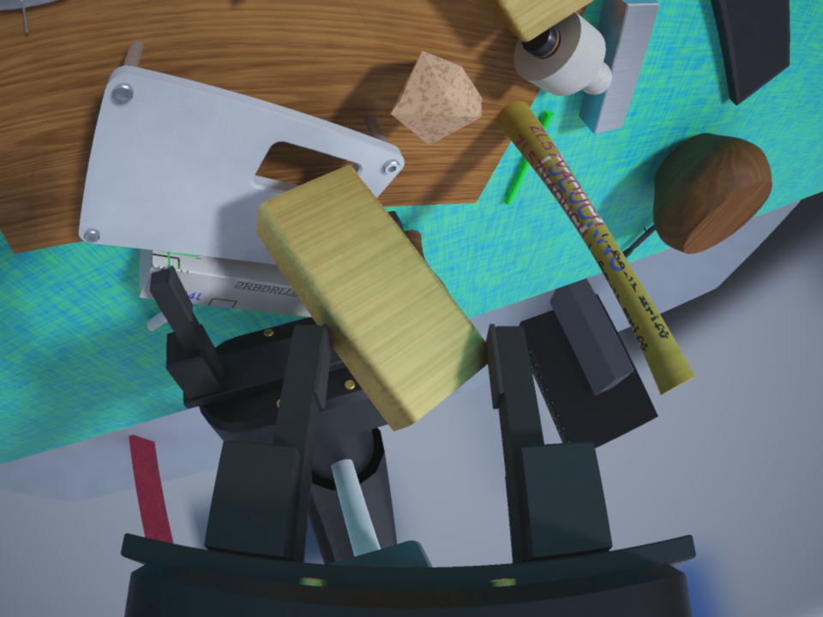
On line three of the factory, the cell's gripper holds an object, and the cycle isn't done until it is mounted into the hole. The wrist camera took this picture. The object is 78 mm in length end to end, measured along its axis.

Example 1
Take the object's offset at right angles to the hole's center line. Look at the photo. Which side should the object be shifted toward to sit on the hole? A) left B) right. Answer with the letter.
B
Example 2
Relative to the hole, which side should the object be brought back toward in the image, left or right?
Right
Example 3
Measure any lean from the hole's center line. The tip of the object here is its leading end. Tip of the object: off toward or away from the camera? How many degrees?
Toward, 15°
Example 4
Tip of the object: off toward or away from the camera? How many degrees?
Toward, 15°
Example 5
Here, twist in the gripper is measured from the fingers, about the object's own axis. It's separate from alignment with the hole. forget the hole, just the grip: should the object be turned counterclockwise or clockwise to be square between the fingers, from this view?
counterclockwise
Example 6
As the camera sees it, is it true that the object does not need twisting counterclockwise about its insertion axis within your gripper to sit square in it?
No
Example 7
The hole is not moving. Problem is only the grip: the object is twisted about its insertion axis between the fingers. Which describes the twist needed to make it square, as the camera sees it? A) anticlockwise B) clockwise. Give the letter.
A
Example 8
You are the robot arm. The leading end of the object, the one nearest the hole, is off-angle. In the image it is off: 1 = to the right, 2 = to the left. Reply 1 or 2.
2
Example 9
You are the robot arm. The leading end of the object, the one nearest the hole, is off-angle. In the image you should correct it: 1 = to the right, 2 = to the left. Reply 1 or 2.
1
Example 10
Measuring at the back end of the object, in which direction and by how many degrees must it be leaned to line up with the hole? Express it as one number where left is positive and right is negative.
+19°
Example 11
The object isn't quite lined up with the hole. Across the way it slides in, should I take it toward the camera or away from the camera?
away
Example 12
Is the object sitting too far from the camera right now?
No
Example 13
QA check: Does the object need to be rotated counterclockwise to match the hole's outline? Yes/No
No
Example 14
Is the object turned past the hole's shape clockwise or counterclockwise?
counterclockwise
